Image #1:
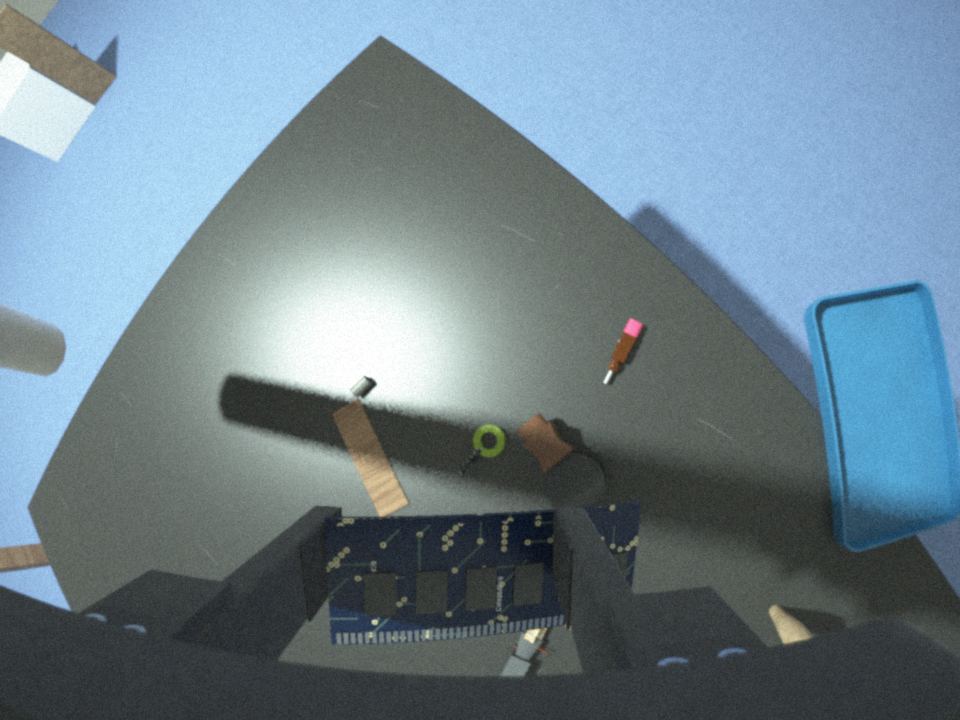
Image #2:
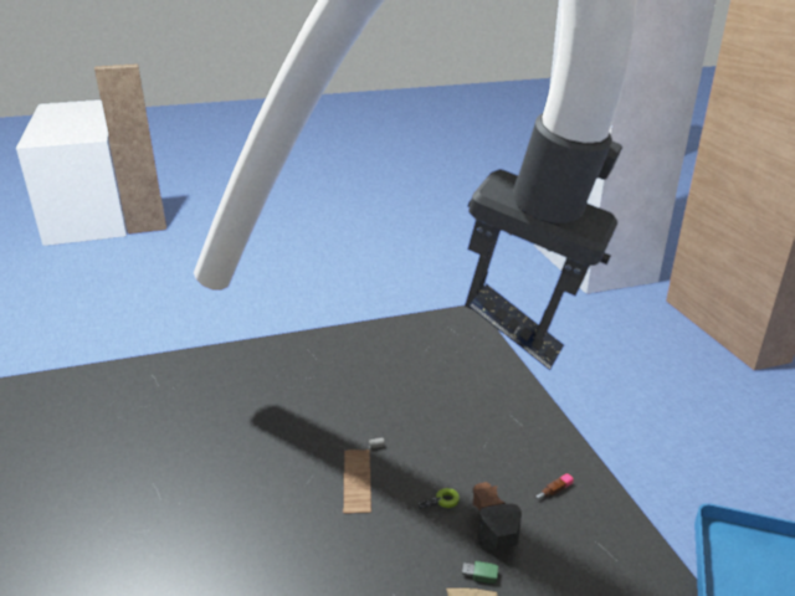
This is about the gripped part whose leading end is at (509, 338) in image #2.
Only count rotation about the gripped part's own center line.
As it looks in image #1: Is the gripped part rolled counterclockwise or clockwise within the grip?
Counterclockwise
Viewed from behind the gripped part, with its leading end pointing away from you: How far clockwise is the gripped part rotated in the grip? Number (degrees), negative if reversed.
-17
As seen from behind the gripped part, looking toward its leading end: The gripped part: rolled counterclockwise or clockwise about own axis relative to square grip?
Counterclockwise
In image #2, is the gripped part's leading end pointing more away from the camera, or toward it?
Toward
